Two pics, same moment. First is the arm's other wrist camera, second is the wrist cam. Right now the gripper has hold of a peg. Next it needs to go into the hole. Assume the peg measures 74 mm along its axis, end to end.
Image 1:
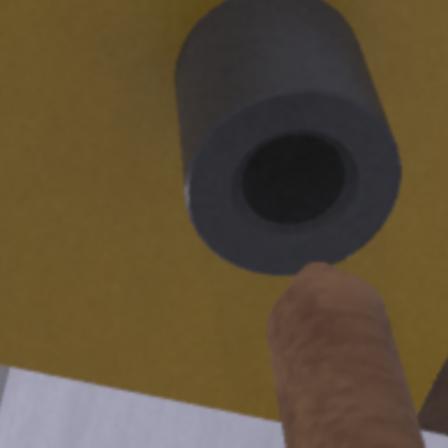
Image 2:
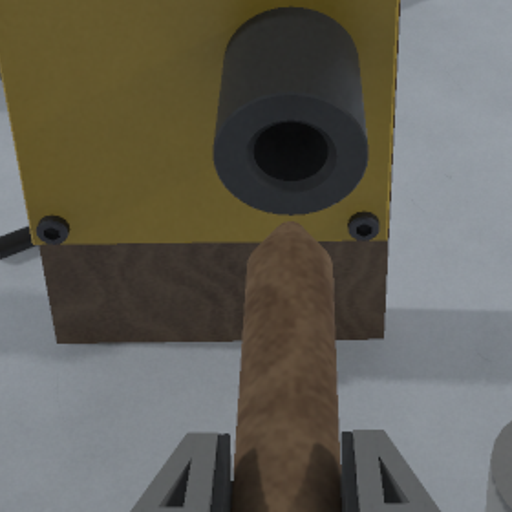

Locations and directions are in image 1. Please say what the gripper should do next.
It's lined up and straight, so guide it straight in.
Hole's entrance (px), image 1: [295, 186]
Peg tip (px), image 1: [316, 278]
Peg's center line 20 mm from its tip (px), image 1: [345, 407]
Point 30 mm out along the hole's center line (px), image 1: [332, 349]
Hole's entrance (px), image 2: [290, 157]
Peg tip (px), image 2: [290, 231]
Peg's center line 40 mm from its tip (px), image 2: [287, 471]
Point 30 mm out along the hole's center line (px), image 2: [290, 290]
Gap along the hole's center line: 18.2 mm
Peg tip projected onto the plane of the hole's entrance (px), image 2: [290, 157]
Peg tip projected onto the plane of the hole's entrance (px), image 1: [295, 186]
